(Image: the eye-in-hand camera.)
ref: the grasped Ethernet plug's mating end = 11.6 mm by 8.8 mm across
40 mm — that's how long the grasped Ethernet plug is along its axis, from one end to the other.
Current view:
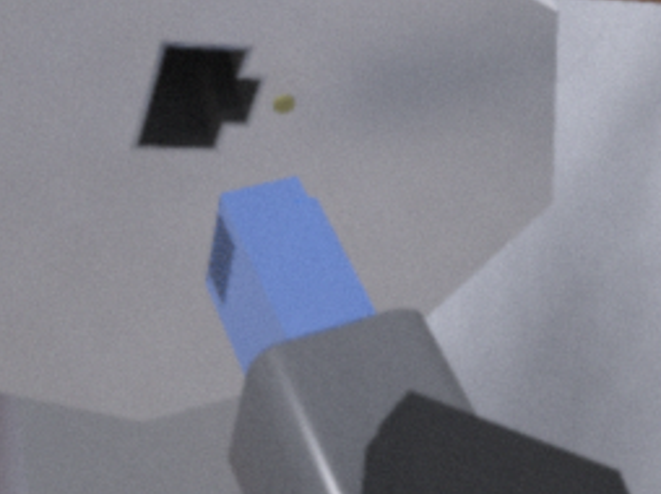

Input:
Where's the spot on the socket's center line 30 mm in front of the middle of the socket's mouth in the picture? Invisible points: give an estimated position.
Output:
(258, 394)
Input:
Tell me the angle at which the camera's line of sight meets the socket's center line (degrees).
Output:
46 degrees
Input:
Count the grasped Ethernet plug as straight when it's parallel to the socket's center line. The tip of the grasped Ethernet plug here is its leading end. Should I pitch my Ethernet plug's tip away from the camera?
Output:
Yes.
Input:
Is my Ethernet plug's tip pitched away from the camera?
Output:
No.
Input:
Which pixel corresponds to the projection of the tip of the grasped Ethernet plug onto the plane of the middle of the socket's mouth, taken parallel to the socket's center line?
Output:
(221, 117)
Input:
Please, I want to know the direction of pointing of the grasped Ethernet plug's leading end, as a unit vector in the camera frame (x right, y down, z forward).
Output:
[-0.41, -0.65, 0.64]
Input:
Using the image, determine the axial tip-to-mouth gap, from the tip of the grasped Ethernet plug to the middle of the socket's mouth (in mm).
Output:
12.9 mm
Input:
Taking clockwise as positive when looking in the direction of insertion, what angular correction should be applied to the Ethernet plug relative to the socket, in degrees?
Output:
8°
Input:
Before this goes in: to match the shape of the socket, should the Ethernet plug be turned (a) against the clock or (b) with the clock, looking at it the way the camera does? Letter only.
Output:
b
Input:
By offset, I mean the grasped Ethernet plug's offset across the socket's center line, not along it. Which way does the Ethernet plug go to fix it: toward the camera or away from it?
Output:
Toward the camera, 3.3 mm.
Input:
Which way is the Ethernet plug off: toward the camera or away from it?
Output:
Away from the camera, 3.3 mm.
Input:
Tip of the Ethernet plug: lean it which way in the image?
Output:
Right
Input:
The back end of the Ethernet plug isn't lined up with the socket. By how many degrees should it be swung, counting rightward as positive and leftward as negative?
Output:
-9°
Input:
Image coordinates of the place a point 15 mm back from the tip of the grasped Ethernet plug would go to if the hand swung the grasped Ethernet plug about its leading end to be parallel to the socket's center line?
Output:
(288, 385)
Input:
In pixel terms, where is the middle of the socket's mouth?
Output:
(190, 98)
